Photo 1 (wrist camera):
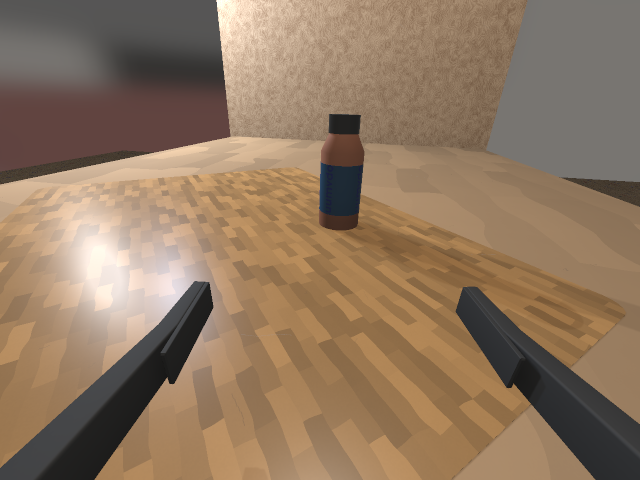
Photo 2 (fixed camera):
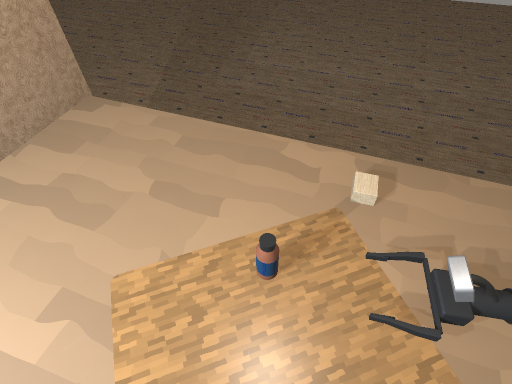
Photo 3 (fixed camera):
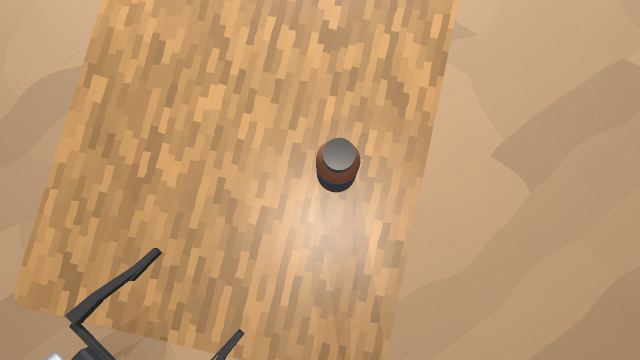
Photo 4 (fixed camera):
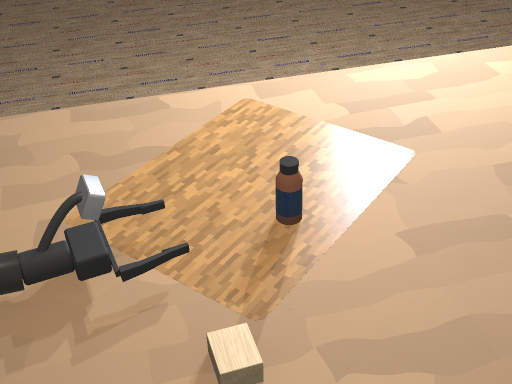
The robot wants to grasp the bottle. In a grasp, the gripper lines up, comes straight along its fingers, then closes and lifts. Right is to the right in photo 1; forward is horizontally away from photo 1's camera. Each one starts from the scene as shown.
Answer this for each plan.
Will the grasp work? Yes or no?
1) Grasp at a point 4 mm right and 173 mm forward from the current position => Yes
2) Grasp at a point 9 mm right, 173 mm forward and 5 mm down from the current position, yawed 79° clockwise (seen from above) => Yes
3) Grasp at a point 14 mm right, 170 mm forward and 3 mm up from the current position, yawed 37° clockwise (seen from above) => Yes
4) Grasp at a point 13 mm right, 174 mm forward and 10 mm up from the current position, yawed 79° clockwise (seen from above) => Yes
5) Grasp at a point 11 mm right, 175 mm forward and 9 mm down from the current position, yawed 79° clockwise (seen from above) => Yes
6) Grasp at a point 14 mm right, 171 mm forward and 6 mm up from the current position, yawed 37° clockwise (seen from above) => Yes
